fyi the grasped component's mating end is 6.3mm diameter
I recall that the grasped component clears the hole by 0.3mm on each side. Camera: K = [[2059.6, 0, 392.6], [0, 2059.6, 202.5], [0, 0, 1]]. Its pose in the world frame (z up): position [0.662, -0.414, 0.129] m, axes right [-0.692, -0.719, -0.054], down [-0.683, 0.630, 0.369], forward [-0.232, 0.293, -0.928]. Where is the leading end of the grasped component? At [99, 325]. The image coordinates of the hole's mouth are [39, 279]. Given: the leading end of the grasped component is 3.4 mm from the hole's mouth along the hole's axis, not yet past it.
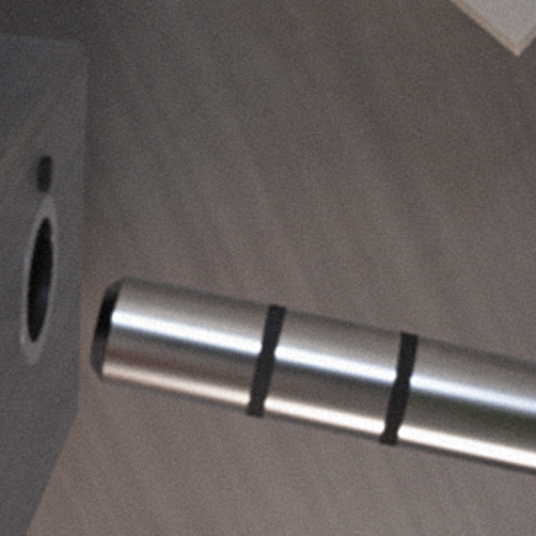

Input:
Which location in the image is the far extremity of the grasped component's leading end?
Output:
[102, 325]
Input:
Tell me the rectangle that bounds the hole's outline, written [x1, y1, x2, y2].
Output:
[25, 216, 52, 342]
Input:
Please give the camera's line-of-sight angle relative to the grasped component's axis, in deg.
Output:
84.7°
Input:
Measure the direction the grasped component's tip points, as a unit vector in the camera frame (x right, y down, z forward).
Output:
[-0.98, -0.21, -0.03]
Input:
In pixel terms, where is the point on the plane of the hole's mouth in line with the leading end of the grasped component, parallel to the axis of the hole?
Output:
[39, 319]
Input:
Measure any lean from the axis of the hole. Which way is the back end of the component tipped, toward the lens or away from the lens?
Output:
Away from the lens
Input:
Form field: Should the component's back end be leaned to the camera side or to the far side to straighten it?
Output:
The back end should be leaned 3.5° to the camera side.
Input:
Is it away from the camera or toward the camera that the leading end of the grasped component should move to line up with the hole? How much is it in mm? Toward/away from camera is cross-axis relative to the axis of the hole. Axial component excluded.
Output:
toward, 1.3 mm
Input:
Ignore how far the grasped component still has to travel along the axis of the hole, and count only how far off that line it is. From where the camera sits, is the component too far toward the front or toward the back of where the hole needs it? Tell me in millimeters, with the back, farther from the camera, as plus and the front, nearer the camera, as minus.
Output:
+1.3 mm
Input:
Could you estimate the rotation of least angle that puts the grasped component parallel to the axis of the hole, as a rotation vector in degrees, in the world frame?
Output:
[0, 0, 7]
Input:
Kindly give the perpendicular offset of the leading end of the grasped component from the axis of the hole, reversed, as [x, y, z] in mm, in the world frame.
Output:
[1.7, -1.9, 0.2]
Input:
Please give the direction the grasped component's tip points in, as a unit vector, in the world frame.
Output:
[0.83, 0.56, 0.01]
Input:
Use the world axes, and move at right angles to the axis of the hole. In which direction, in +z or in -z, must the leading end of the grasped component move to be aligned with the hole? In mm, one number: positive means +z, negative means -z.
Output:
0.2
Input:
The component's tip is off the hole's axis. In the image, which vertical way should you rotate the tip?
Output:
Down
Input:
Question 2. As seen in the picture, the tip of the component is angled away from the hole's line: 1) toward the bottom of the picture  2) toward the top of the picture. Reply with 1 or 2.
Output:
2
